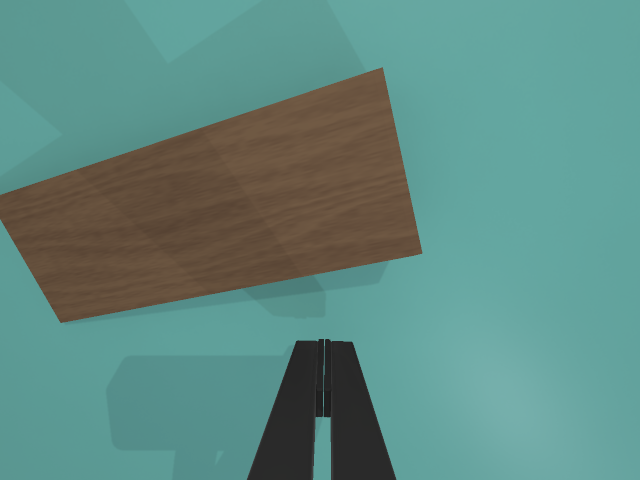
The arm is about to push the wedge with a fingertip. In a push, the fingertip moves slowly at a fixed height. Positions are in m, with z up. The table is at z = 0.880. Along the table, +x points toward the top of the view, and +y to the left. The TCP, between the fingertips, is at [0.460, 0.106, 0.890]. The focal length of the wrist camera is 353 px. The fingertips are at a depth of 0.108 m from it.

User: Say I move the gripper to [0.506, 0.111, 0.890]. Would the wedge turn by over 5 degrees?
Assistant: Yes.
